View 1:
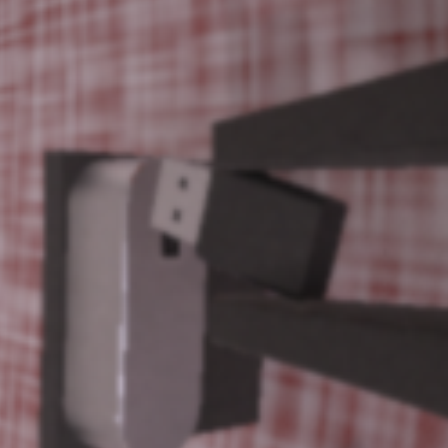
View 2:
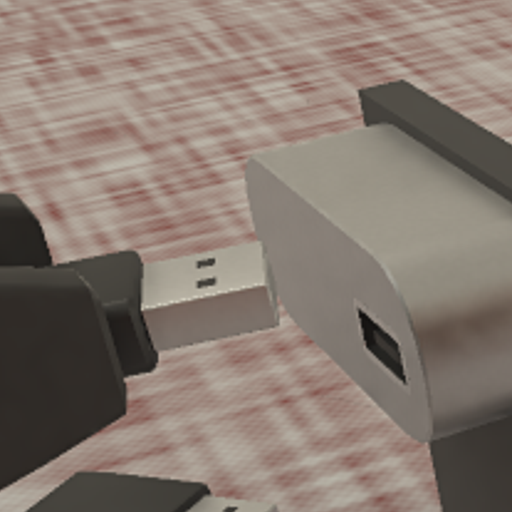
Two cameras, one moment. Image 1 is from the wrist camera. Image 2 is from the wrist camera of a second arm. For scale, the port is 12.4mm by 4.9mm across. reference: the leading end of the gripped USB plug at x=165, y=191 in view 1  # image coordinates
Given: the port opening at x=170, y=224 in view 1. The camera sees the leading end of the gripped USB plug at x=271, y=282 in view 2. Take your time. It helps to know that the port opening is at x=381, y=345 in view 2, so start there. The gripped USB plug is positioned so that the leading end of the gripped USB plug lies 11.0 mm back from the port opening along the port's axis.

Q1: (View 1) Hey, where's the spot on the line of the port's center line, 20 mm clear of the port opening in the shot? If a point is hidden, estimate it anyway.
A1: x=251, y=225

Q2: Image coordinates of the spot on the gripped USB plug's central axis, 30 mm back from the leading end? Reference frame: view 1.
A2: x=305, y=244

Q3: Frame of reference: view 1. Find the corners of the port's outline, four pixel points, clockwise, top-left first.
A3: x=161, y=190, x=180, y=191, x=179, y=258, x=160, y=258

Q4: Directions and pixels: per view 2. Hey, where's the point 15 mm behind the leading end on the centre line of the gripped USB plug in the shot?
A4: x=115, y=314

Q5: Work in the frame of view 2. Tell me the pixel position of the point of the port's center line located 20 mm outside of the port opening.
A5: x=196, y=399

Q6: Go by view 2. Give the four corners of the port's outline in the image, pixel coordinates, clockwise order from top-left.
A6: x=357, y=305, x=398, y=343, x=407, y=386, x=366, y=347

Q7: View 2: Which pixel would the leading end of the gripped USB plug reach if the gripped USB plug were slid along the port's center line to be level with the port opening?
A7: x=378, y=253

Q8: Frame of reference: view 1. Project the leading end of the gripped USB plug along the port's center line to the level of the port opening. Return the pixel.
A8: x=123, y=192

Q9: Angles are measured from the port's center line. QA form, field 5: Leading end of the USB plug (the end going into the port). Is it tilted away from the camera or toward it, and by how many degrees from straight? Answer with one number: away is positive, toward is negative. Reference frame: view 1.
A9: -2°

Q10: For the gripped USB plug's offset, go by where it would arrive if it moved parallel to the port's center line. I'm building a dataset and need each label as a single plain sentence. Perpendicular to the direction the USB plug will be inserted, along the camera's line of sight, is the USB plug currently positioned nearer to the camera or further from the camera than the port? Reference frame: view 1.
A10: It is positioned nearer to the camera.

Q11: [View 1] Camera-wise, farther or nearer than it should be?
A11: Nearer

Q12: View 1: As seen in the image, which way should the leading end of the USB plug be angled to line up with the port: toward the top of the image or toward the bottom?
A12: bottom

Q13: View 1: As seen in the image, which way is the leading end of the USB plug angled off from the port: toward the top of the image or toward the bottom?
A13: top

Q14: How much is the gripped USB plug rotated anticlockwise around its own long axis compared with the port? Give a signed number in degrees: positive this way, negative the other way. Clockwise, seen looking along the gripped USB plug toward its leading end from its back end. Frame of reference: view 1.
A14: 0

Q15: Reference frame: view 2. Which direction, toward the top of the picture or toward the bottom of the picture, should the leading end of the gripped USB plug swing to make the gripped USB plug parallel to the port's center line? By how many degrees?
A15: Up, 4°

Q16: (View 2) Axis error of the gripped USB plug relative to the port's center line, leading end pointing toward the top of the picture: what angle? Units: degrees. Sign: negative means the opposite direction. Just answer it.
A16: -4
